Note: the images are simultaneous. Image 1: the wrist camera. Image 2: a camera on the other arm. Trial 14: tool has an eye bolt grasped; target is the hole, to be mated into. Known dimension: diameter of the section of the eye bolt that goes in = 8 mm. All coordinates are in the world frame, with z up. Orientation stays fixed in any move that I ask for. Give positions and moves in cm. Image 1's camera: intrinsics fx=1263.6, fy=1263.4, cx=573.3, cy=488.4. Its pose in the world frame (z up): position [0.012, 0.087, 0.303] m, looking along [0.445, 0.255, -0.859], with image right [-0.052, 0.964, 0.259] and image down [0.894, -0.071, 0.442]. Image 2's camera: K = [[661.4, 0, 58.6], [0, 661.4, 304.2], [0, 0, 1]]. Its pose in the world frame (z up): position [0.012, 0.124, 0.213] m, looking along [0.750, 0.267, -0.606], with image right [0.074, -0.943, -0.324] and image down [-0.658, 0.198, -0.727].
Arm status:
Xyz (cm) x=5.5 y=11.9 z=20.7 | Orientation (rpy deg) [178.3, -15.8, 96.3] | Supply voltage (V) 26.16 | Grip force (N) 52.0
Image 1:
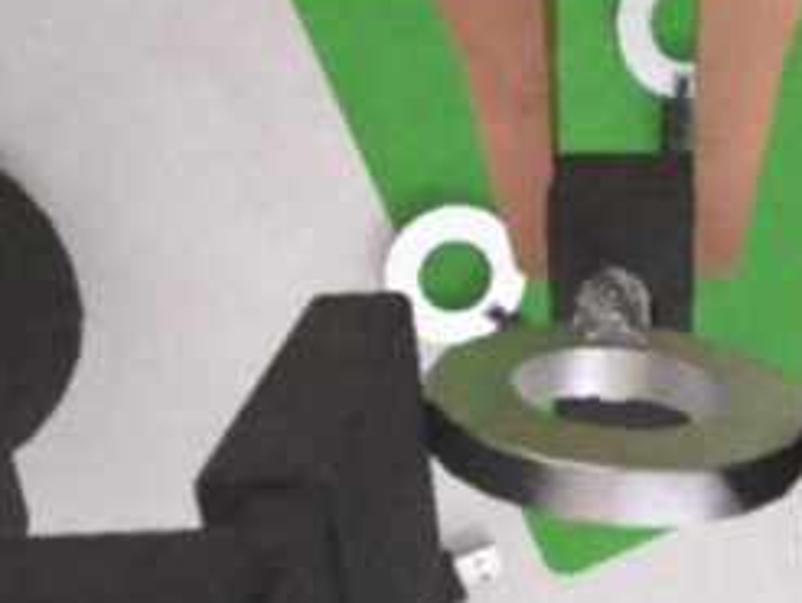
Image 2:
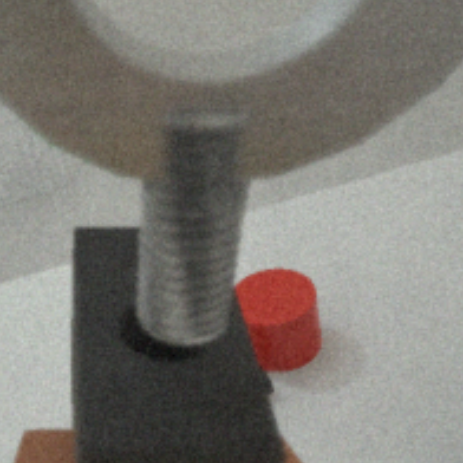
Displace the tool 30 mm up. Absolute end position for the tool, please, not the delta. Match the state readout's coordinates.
x=5.5 y=11.9 z=23.7
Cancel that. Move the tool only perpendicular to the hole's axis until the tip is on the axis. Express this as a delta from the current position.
x=0.4 y=0.1 z=0.0
